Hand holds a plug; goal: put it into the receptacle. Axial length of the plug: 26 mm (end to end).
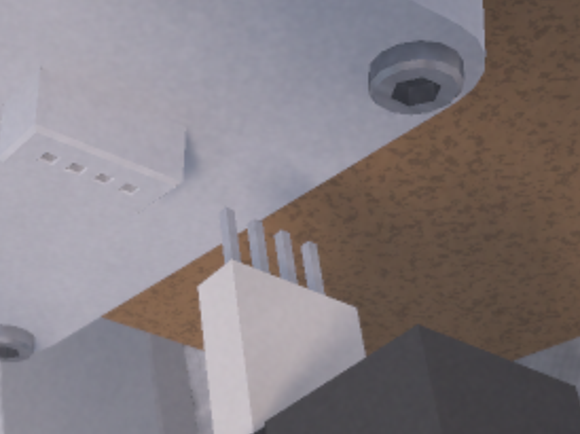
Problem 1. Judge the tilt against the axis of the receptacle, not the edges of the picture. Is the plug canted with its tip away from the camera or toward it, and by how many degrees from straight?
Tip away from the camera, 9°
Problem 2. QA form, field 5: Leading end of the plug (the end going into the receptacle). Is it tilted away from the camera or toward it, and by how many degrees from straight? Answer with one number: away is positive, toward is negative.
9°
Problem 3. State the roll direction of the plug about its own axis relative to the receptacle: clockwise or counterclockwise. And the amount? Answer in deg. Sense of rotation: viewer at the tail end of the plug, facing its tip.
Clockwise, 2 deg
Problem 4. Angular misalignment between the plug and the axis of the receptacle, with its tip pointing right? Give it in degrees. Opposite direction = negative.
-7
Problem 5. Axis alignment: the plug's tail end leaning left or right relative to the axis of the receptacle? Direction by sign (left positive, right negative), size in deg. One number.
-7
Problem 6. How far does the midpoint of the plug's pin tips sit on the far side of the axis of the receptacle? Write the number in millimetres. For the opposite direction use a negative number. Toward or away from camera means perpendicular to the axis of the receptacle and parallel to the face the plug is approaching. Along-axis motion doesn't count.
-8
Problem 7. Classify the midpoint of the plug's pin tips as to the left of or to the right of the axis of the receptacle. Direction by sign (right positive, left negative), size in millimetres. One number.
14
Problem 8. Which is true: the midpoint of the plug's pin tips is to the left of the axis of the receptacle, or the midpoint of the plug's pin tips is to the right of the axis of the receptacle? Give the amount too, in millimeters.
Right, 14 mm
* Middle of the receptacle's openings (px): [89, 174]
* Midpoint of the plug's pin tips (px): [268, 228]
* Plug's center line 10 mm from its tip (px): [285, 347]
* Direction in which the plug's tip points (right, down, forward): [-0.01, -0.85, 0.53]
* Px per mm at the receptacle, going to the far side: 6.5
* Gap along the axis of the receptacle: 9 mm
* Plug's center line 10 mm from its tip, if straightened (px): [264, 358]
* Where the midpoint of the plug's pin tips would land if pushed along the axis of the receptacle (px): [271, 123]
